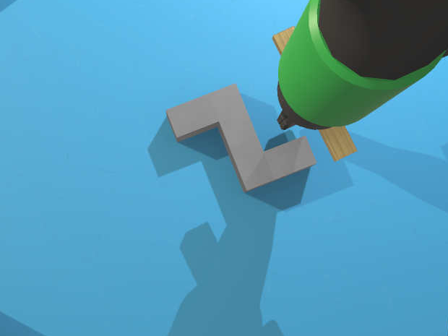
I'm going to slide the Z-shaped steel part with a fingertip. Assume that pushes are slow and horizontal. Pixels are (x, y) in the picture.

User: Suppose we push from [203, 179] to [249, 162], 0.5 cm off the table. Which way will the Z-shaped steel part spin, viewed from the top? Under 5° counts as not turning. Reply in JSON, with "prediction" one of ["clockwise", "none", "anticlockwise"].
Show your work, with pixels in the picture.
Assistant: In the picture, it goes mostly right.
The center of mass is at [239, 138].
The push's line passes below the center of mass.
Pushing right, below the center of mass, turns it counterclockwise.
Answer: {"prediction": "anticlockwise"}
